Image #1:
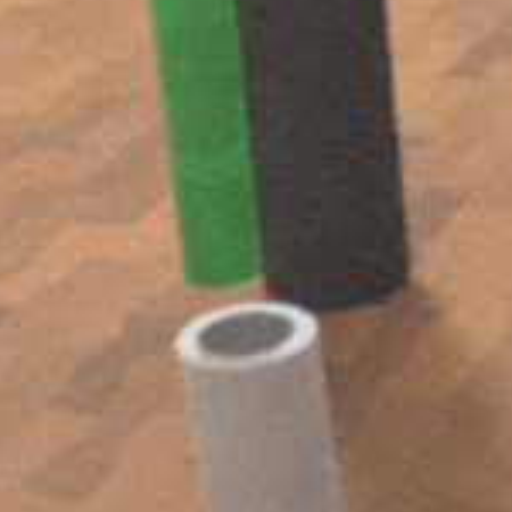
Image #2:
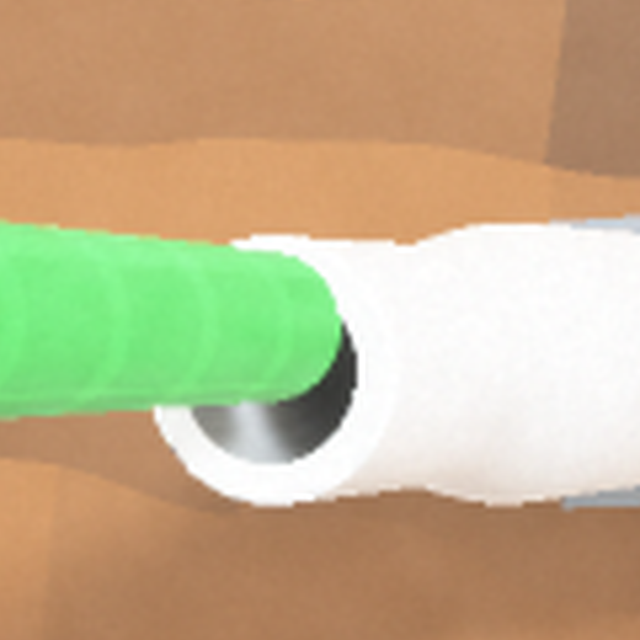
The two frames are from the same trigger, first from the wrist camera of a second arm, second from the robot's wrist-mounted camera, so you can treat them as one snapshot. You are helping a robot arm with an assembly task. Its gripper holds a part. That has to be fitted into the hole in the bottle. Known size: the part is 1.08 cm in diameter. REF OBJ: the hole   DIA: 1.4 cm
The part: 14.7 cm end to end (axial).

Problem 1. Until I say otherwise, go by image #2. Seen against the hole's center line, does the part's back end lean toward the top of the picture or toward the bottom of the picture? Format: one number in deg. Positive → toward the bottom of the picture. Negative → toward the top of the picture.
0

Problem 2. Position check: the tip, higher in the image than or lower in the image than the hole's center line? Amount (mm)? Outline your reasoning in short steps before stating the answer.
Tip at [267, 326], hole at [268, 370]
Gap along the axis ≈ 7.2 mm
Pushed straight in, it lands at [303, 326]
Its miss has a component of 43.8 px toward the top of the picture
Scale that way ≈ 13.68 px/mm
Offset = 43.8 / 13.68 = 3.2 mm
So: 3.2 mm higher

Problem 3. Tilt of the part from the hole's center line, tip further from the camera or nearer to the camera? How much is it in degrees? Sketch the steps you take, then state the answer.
If it were straight, the part would be seen about 22° from end-on
It's seen about 14° from end-on
Its back end leans 22 - 14 = 8° nearer to the camera, so its tip points further from the camera
So: 8° further

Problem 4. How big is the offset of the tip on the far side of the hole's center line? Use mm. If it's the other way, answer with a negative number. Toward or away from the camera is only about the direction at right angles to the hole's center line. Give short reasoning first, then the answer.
Image #2: tip at [267, 326], hole at [268, 370]
Image #1: tip at [222, 276], hole at [246, 333]
Let g be the gap along the axis, d the offset away from image #2's camera, and s the offset downward in image #2
s ≈ -3.2 mm
In image #2 it looks 0.0 mm out along the axis: 0.37 g + 0.93 d + 0.02 s = 0.0
In image #1 it looks 8.1 mm out along the axis: 0.91 g - 0.4 d - 0.15 s = 8.1
Solving: g = 7.2 mm, d = -2.8 mm
So: -2.8
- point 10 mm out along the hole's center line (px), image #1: [235, 265]
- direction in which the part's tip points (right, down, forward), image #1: [0.07, 0.86, 0.50]
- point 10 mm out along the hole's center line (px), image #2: [216, 372]
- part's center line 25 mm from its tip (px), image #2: [172, 324]
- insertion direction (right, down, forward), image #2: [0.39, 0.00, 0.92]
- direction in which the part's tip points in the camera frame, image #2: [0.27, 0.01, 0.96]
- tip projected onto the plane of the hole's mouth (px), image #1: [230, 323]
